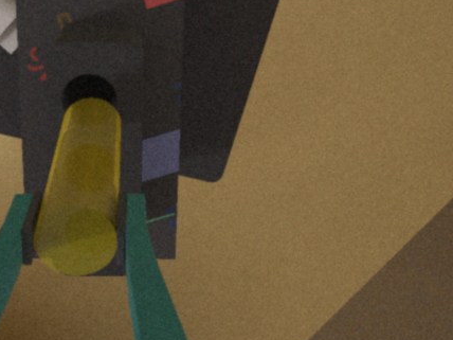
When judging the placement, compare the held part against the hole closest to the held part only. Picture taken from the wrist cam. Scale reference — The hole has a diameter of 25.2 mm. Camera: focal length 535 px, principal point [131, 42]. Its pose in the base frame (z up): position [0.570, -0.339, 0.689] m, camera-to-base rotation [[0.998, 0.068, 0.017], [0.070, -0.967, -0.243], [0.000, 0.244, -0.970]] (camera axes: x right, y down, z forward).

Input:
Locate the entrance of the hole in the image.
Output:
[89, 100]

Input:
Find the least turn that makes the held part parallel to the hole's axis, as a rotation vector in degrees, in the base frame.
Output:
[-4, -1, 0]

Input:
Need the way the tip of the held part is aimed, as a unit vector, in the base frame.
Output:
[-0.01, 0.07, -1.00]

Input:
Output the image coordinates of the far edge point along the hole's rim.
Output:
[84, 125]

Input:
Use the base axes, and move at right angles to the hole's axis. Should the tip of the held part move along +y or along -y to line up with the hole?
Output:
+y

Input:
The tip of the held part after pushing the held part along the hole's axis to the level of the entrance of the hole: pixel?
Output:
[94, 108]

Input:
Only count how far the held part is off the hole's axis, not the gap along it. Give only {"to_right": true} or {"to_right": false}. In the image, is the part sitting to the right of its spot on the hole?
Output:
{"to_right": true}

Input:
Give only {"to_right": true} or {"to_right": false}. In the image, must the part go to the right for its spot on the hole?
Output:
{"to_right": false}

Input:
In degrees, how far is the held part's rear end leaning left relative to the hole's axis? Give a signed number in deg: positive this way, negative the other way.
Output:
-1

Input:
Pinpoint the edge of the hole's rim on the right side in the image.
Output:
[116, 105]

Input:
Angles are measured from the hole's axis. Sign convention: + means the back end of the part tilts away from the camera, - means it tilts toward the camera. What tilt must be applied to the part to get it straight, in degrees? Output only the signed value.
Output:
-4

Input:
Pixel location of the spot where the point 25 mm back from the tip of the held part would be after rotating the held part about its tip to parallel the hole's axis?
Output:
[87, 149]

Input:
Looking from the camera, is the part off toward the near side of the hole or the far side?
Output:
Far side

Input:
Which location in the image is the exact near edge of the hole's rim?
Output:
[94, 74]

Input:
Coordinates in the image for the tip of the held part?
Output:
[92, 123]

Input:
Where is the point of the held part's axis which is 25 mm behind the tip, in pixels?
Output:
[87, 153]

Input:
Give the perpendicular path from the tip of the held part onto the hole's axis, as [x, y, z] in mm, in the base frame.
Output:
[-2.7, 3.9, 0.0]

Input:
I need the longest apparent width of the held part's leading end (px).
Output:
52 px

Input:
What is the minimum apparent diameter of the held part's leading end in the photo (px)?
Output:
46 px

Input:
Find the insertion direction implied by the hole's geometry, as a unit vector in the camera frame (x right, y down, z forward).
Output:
[0.00, -0.24, 0.97]
